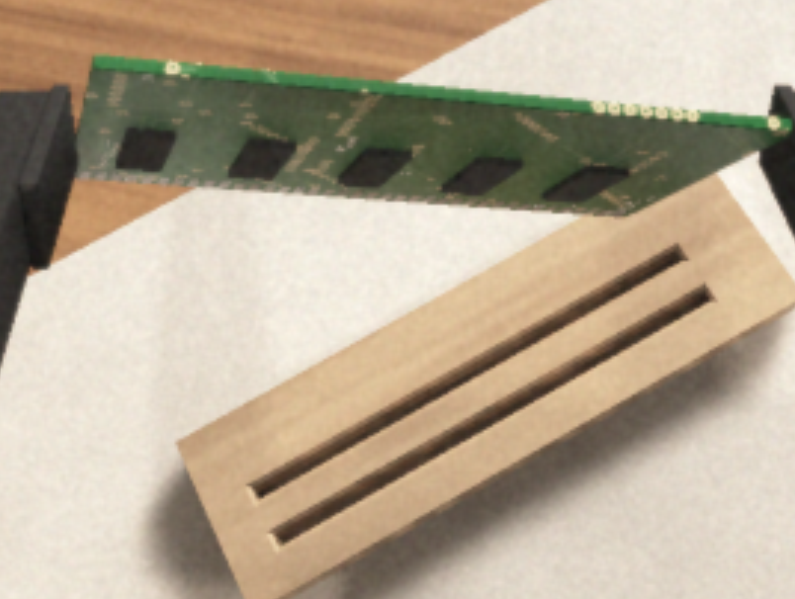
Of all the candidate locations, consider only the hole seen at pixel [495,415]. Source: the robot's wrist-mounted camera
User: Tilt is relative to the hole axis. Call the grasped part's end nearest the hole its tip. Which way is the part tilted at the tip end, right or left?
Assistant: Left
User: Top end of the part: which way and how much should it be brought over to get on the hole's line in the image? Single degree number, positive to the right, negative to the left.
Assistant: -21°
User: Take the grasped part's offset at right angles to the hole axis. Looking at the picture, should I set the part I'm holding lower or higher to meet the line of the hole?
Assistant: lower
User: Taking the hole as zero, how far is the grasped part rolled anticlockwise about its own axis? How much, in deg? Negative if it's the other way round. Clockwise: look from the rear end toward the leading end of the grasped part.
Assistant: -28
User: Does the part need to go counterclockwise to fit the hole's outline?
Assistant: Yes
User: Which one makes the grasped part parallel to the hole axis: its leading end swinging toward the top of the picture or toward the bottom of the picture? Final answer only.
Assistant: down
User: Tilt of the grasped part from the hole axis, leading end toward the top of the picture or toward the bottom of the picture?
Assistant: up
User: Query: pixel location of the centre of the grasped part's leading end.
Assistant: (360, 193)
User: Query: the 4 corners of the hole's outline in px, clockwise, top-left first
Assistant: (279, 530), (697, 292), (705, 303), (285, 542)
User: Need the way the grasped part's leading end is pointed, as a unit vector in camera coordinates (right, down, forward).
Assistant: [-0.24, 0.35, 0.90]
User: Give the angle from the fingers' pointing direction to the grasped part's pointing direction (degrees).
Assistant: 53
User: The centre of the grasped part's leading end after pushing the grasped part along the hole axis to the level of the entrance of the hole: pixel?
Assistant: (388, 279)
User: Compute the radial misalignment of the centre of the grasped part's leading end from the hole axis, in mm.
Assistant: 27.7
